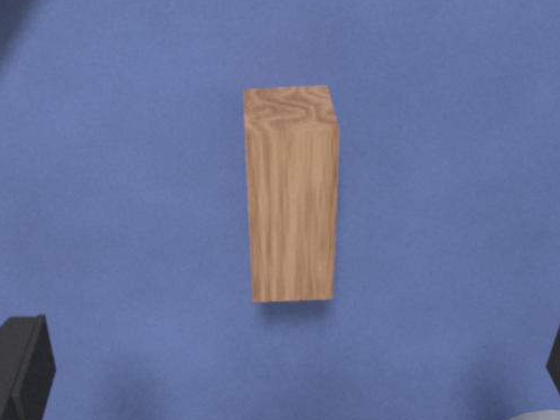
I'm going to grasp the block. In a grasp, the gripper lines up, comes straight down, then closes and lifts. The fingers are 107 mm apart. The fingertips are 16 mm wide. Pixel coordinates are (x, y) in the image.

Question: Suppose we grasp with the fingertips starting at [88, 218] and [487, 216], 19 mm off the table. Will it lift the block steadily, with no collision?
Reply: Yes
